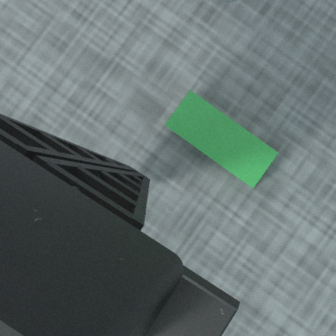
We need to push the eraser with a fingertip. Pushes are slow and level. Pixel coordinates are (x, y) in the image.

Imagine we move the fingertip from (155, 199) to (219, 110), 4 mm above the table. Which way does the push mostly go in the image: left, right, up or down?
up

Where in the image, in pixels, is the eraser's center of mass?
(223, 139)

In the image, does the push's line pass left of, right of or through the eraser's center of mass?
Left of it

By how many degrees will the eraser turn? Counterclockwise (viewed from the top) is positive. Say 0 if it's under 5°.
-37
